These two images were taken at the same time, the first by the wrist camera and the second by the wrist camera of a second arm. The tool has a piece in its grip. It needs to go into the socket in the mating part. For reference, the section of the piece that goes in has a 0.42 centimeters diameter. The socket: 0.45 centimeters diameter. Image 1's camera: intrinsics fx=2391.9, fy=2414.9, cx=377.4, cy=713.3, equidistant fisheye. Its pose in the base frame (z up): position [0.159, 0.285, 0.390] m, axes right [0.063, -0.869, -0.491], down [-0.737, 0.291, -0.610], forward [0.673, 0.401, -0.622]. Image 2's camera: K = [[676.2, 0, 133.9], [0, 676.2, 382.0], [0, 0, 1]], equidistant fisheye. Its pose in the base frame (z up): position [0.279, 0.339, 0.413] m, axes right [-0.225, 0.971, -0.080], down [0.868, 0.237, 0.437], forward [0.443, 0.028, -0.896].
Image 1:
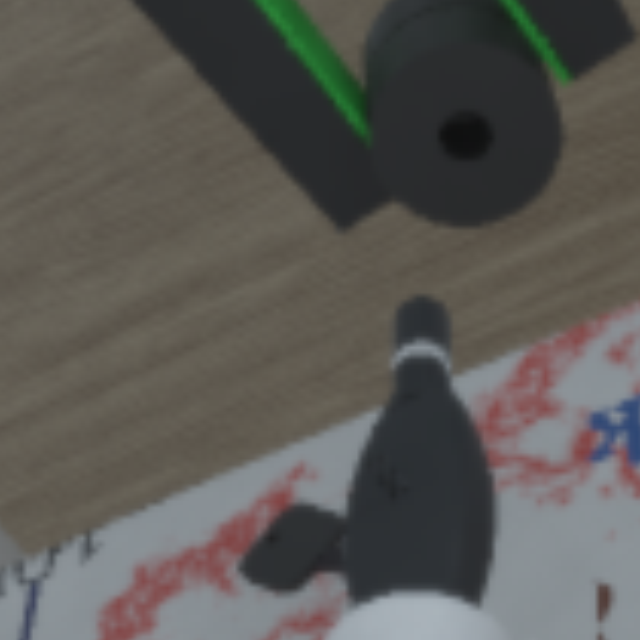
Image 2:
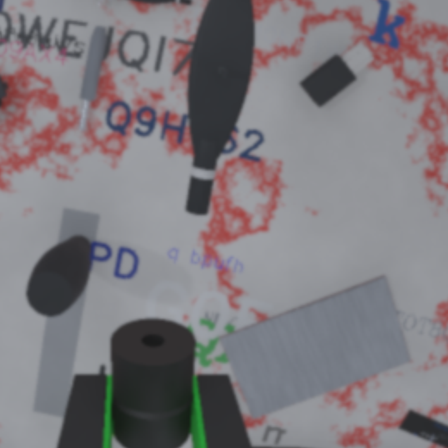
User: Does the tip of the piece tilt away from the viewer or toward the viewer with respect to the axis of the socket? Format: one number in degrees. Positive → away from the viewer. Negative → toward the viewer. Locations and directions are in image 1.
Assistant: -8
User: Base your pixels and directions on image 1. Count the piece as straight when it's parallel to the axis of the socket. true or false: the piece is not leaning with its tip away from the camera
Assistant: true
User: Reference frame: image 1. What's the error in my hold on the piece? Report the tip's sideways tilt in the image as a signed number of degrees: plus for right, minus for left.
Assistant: 4°
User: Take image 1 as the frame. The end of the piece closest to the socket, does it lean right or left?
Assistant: It leans right.
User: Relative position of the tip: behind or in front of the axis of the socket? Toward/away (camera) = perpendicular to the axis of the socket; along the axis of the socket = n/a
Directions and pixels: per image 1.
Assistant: Behind
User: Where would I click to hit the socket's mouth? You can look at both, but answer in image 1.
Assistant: (466, 136)
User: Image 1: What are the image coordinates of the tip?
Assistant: (422, 318)
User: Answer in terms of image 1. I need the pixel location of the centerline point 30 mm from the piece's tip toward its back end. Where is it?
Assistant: (418, 559)
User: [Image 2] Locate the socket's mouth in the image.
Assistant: (153, 340)
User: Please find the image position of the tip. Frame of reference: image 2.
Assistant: (196, 211)
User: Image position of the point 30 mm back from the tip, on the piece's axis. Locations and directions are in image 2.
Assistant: (224, 43)
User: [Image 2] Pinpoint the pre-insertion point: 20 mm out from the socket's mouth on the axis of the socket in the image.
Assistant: (154, 246)
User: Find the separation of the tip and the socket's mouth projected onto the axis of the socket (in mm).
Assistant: 26 mm
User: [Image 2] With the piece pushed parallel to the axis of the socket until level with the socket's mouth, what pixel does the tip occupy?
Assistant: (190, 334)
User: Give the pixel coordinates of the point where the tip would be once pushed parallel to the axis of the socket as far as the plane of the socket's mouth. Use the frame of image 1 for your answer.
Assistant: (409, 202)
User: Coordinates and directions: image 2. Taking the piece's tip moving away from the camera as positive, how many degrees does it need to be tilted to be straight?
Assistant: 6°
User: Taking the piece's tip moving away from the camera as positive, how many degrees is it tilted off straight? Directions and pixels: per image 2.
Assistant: -6°
